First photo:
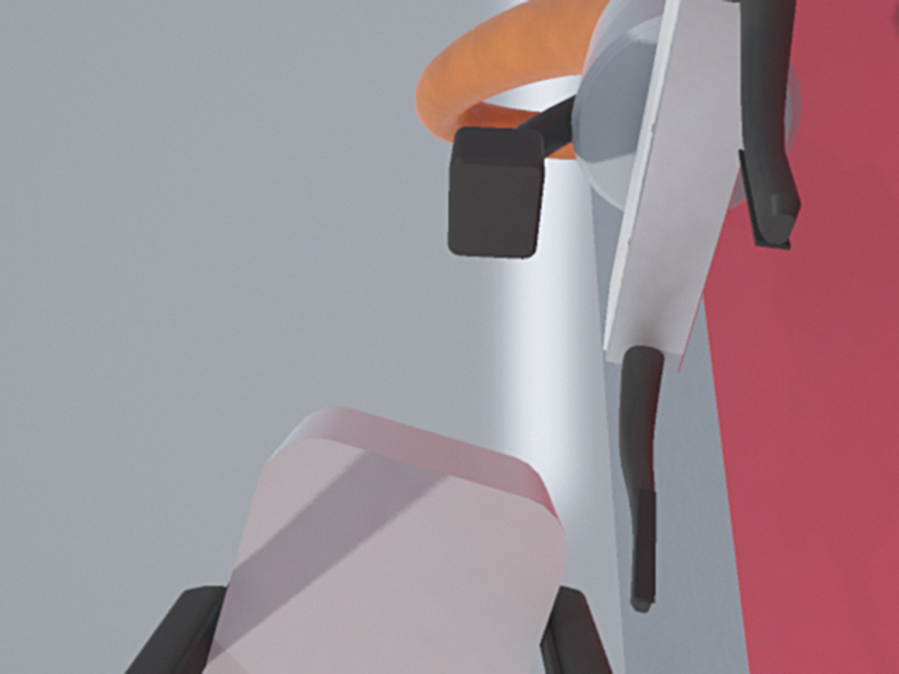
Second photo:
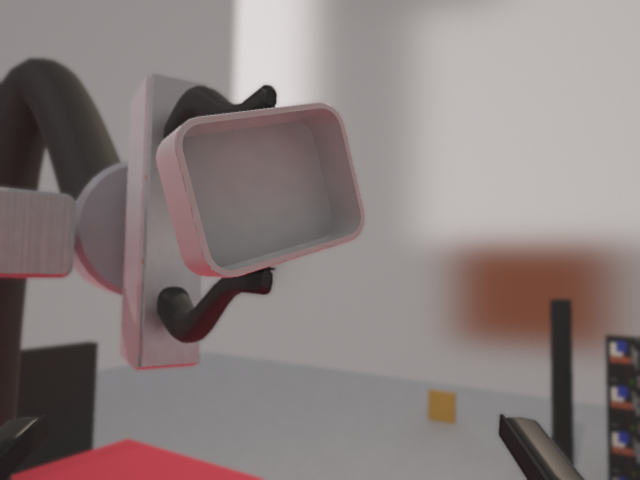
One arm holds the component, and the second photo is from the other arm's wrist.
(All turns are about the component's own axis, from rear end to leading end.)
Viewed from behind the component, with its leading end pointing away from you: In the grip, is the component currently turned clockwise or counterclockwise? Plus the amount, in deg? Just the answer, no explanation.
Clockwise, 17.0°
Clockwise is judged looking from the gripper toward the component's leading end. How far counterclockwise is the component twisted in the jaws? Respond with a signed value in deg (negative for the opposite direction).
-17.0
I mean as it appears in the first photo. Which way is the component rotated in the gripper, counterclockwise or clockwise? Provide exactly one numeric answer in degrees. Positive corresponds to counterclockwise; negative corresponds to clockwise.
-17.0
